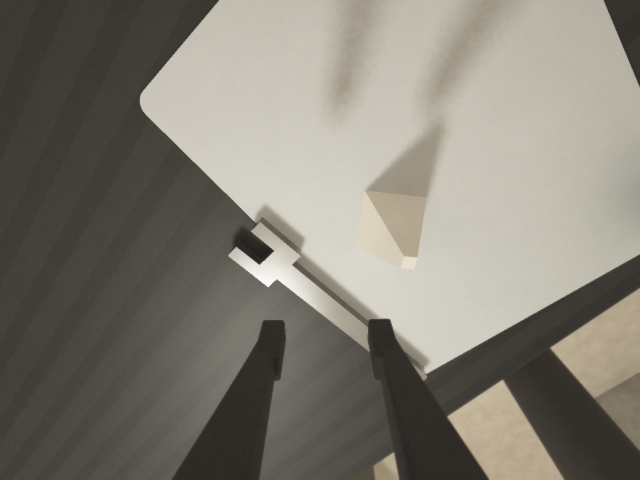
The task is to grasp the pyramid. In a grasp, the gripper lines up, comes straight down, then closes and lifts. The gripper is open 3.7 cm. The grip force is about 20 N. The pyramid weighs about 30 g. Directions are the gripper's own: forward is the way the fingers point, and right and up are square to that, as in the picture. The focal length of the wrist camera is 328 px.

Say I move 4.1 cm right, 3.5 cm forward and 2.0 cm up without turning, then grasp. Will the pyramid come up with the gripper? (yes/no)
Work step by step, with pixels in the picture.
Open fingertips: [369, 254] and [440, 252]
Their height above the table: 4.7 cm
Way in: clear.
The fingers overlap it by 0.6 cm from their tips.
Width at the pads: 1.1 cm
Once gripped, the pads press on it about 20° from head-on.
Weight: about 30 g
Center of mass: [394, 232], 0.2 cm horizontally from the middle of where it's gripped
The pads can hold that.
Answer: yes

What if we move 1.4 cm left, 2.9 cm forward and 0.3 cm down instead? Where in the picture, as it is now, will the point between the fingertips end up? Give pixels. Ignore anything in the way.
[299, 298]

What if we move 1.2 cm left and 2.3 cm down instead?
[302, 368]

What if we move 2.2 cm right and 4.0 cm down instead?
[370, 393]

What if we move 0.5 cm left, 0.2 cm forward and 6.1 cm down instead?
[318, 418]

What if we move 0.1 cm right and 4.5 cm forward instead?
[327, 277]

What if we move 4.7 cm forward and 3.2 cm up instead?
[324, 225]

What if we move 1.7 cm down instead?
[327, 359]
